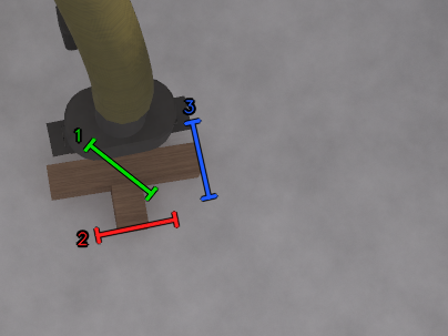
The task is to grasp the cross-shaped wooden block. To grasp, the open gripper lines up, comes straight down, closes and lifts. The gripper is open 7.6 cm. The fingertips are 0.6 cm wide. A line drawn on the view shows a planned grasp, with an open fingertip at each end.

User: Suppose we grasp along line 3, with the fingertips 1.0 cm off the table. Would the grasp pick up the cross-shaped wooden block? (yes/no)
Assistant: no
